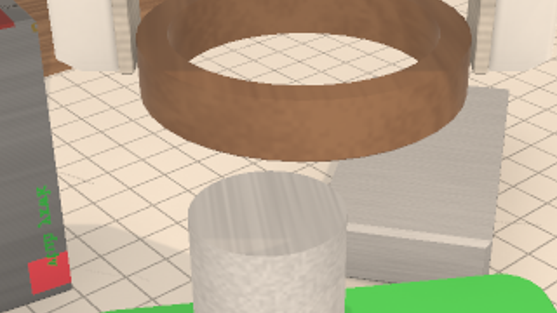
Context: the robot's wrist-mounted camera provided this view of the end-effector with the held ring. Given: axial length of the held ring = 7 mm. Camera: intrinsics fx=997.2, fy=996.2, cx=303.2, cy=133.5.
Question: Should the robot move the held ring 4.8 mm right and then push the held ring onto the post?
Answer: Not yet. That move goes the wrong way. Shift the held ring 4.8 mm left. Then slide it straight on.
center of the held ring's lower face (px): [303, 83]
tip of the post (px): [267, 210]
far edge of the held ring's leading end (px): [300, 23]
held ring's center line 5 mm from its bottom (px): [303, 45]
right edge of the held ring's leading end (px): [464, 81]
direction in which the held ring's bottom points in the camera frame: [0.00, 0.88, 0.47]
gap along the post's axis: 19.9 mm
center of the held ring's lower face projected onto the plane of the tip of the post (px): [303, 220]
